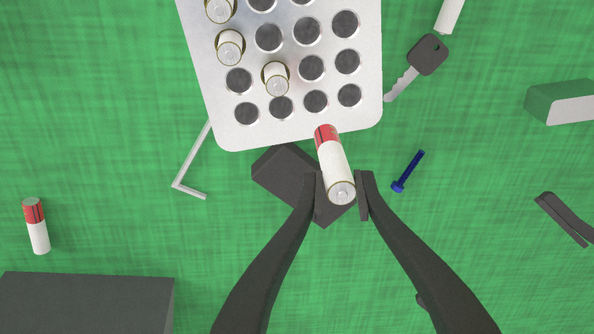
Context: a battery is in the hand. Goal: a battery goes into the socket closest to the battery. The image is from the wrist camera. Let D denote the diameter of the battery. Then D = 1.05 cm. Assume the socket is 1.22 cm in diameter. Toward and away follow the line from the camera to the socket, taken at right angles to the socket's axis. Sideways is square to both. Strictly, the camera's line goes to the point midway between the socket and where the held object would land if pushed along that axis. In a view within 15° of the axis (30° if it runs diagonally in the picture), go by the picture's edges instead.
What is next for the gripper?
Tilt the battery's rear end 2.1° right, pivoting on its tip. Shift the battery 1 mm right and 2 mm closer to the camera. Then slide it straight in.
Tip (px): (325, 134)
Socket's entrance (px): (315, 102)
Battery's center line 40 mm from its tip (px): (340, 187)
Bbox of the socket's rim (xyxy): [303, 91, 327, 113]
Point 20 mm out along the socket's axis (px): (322, 120)
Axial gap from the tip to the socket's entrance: 30 mm
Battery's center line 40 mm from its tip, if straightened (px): (345, 187)
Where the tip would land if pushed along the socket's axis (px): (315, 106)
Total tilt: 2.5°
